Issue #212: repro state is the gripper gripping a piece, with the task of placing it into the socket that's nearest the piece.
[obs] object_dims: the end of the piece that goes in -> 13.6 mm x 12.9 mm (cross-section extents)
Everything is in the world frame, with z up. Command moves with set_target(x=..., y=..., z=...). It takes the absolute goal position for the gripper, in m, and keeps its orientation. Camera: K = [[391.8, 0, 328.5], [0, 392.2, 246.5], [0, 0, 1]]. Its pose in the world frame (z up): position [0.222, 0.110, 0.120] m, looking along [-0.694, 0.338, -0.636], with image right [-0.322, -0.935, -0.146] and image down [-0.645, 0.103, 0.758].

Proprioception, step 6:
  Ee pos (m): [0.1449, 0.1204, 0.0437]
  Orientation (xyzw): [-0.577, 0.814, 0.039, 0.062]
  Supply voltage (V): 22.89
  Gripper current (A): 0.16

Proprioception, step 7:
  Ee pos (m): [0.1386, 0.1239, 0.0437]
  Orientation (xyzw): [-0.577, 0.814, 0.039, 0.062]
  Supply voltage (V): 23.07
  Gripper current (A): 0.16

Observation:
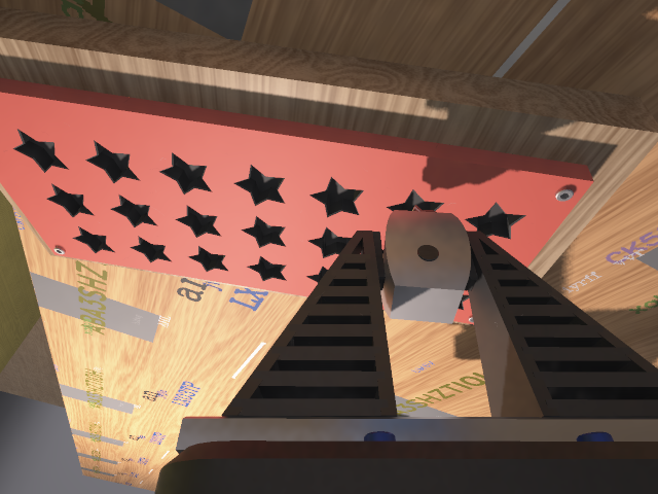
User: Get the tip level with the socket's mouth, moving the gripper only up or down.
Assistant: set_target(x=0.1386, y=0.1239, z=0.0362)

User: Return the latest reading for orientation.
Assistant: [-0.577, 0.814, 0.039, 0.062]

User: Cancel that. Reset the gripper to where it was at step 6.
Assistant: set_target(x=0.1449, y=0.1204, z=0.0437)
